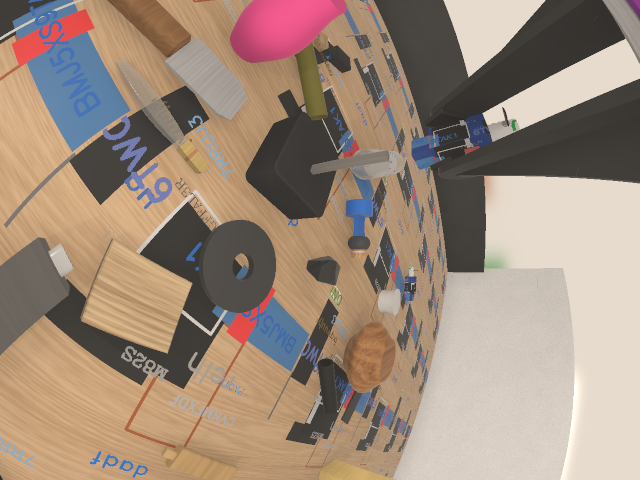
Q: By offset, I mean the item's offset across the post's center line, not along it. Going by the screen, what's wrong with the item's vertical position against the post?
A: It's low
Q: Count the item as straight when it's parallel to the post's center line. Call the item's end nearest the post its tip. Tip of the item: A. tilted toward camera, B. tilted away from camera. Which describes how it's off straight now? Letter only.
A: B
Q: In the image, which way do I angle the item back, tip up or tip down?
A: Tip up
